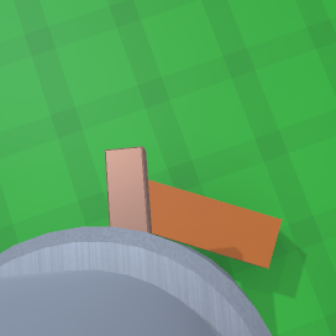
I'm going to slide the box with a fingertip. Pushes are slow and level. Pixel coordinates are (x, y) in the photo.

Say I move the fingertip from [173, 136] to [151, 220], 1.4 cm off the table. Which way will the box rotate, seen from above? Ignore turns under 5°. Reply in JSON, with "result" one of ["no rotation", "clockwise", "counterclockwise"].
{"result": "counterclockwise"}
